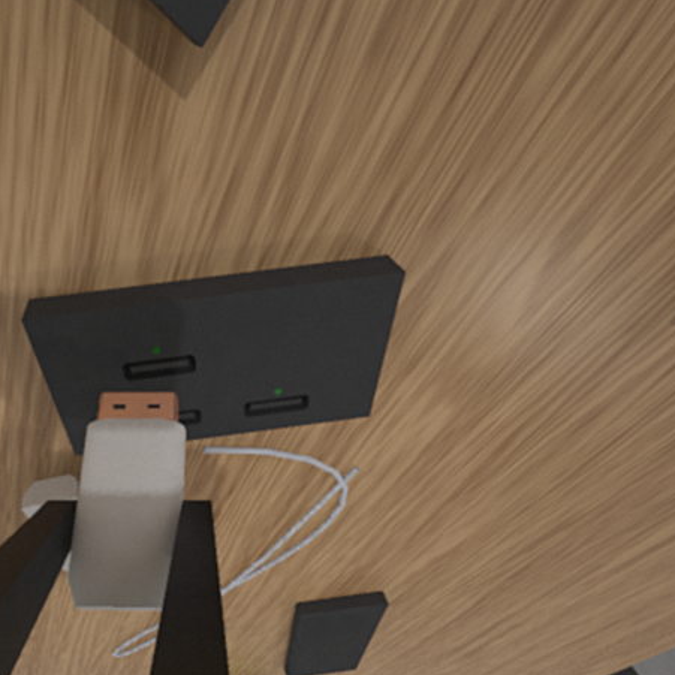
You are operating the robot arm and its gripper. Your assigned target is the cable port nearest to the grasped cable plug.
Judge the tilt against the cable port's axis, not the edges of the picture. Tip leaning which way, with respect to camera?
Toward the camera.

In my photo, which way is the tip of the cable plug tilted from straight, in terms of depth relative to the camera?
Toward the camera

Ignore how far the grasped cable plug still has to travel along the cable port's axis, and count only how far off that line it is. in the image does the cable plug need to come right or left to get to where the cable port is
right

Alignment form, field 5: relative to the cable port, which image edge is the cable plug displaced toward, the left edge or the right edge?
Left edge

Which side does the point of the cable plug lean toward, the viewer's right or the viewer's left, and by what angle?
The viewer's right, 5.8°

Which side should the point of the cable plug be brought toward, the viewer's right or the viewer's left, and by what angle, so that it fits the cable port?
The viewer's left, 5.8°

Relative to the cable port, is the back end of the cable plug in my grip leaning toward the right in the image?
No

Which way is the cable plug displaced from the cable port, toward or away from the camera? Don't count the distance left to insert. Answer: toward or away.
away

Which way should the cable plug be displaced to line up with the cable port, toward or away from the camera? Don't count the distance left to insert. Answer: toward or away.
toward

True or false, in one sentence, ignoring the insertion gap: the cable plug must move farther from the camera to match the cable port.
False, it must not move farther from the camera.
